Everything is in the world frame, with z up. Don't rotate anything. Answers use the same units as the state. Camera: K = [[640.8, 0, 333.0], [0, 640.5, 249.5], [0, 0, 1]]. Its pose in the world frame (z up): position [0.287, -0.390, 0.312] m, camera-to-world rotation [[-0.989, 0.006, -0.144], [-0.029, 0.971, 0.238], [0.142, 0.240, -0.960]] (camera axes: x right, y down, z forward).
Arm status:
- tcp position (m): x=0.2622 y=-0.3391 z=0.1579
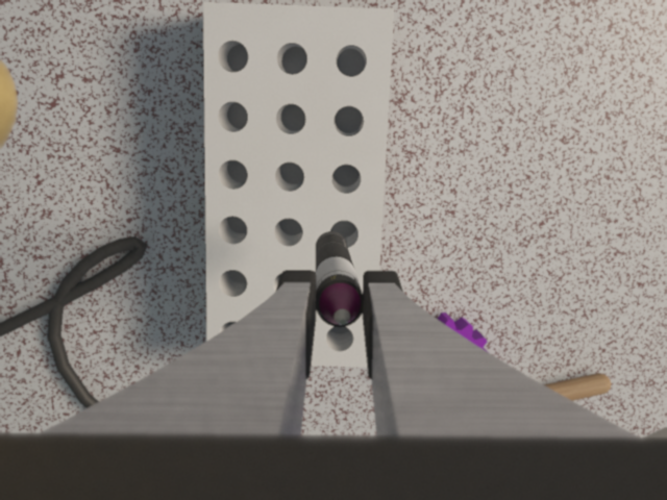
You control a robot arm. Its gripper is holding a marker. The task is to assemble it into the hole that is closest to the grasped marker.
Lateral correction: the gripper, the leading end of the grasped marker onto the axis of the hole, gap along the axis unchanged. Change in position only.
x=-0.0052 y=0.0025 z=0.0008
